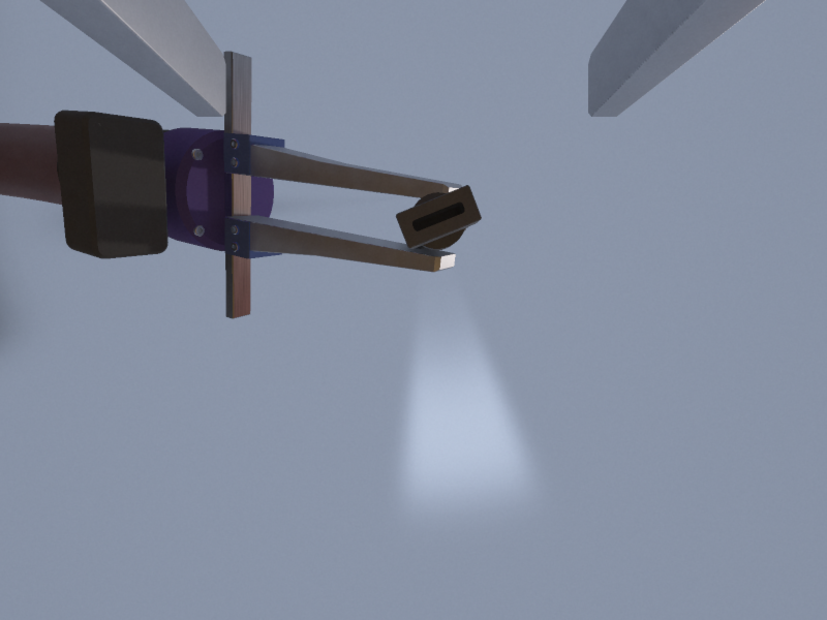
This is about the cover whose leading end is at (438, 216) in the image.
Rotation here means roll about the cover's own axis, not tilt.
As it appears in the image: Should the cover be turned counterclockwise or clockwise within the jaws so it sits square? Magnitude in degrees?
28° clockwise
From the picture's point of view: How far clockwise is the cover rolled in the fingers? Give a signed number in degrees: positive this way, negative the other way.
-28
